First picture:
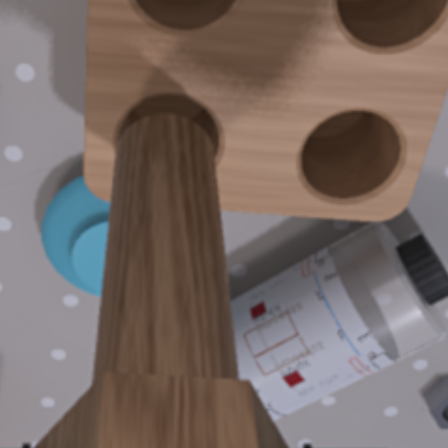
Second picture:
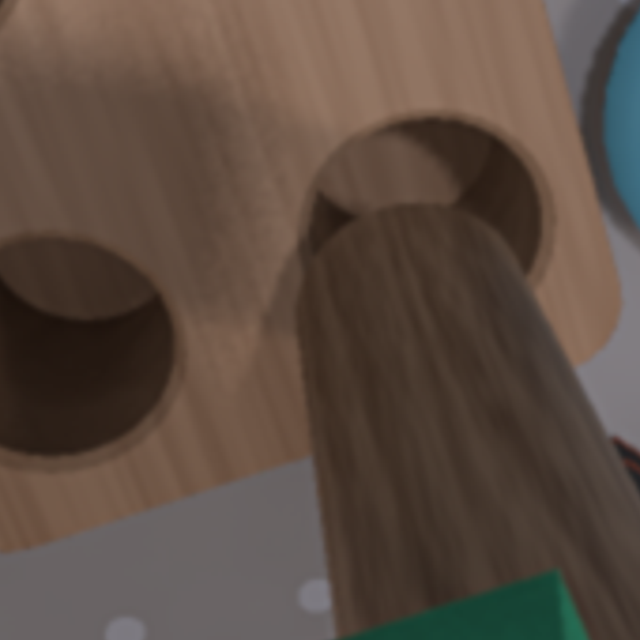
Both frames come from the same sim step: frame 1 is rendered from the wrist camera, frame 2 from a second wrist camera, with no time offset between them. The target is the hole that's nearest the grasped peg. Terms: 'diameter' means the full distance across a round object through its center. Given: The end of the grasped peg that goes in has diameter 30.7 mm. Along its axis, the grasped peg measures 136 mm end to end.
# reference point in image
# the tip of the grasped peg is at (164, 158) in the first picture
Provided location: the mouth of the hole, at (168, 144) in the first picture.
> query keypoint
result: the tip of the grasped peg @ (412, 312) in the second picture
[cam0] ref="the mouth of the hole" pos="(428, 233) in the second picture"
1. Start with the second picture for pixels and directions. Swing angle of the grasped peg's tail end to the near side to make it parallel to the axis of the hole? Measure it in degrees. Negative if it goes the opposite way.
0
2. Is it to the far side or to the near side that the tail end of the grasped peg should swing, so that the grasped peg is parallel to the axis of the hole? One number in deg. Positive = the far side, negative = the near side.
0
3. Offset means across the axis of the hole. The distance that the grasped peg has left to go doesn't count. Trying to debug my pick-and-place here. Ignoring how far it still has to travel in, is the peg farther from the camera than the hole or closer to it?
Farther
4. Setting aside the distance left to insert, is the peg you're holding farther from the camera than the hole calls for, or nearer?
Farther
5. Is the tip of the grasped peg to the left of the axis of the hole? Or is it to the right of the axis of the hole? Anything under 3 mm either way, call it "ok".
left
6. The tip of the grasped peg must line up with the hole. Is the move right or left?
right
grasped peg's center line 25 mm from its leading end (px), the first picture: (165, 203)
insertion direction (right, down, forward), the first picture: [-0.01, -0.58, 0.81]
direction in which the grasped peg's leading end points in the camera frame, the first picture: [-0.01, -0.60, 0.80]
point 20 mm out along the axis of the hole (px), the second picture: (446, 290)
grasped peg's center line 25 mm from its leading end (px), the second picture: (440, 401)
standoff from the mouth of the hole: 19.2 mm
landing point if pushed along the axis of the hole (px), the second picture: (398, 256)
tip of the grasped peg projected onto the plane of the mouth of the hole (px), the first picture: (164, 130)
